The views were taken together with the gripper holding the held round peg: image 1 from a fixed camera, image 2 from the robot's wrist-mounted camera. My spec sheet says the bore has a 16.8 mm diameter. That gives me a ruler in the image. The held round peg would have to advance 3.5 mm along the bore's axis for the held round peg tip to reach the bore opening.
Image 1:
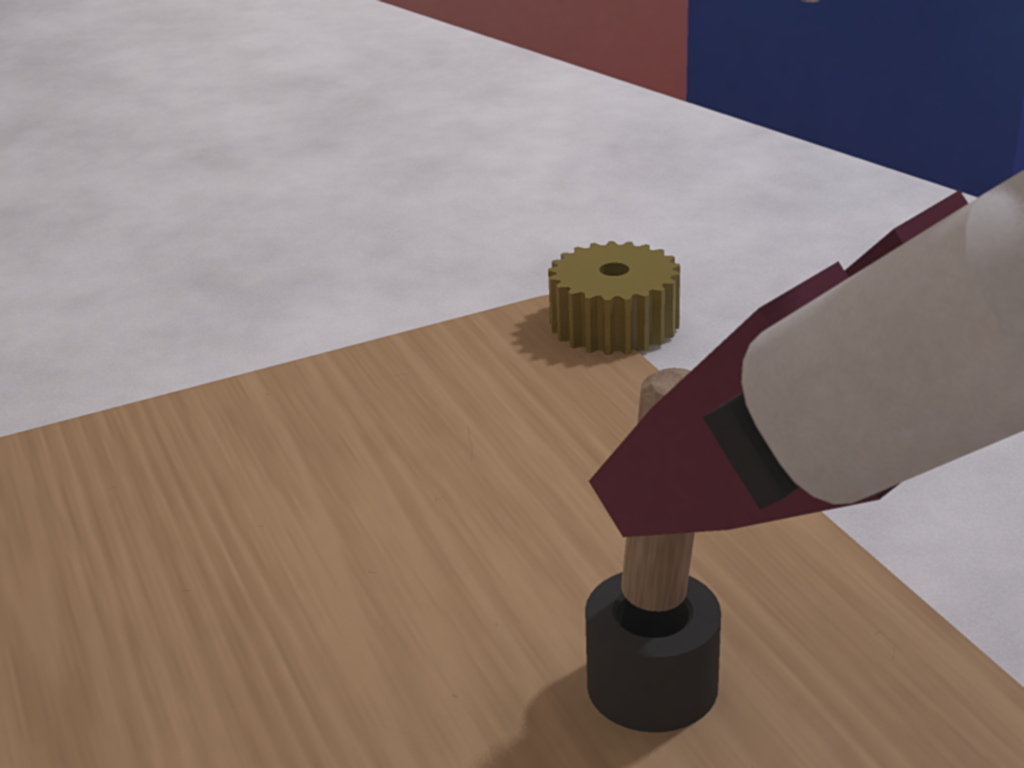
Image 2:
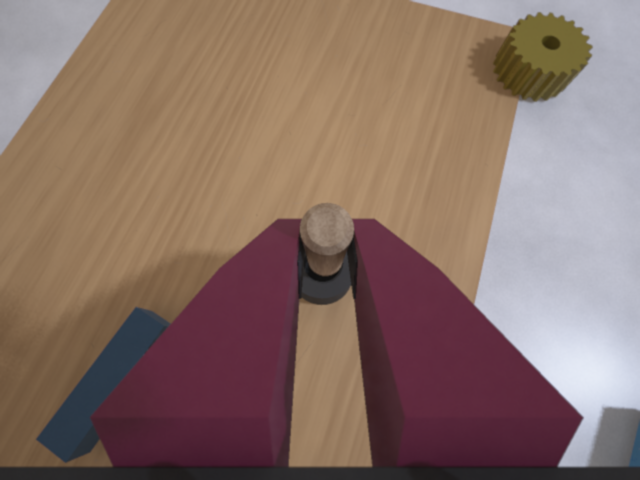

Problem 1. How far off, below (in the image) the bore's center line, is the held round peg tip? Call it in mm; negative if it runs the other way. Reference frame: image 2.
-1.0
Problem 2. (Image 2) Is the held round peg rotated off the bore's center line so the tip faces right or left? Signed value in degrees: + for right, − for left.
0
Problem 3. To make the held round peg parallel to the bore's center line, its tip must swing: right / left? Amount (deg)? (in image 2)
0 degrees
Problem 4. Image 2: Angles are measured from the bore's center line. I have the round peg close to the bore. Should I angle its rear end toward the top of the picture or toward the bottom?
Top
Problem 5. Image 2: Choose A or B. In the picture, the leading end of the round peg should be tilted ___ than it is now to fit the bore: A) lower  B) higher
A
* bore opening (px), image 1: (652, 610)
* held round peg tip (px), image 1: (653, 594)
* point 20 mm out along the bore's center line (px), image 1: (653, 541)
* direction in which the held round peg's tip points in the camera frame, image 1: [-0.02, 0.81, 0.59]
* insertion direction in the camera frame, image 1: [0.05, 0.86, 0.52]
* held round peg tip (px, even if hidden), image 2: (325, 258)
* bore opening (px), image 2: (322, 263)
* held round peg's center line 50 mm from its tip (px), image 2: (326, 234)
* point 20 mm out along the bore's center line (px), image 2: (322, 250)
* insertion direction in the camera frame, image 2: [0.00, 0.31, 0.95]
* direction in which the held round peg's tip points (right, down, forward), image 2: [0.01, 0.20, 0.98]
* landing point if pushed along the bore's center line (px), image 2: (325, 260)
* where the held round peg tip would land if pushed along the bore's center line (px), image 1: (653, 605)
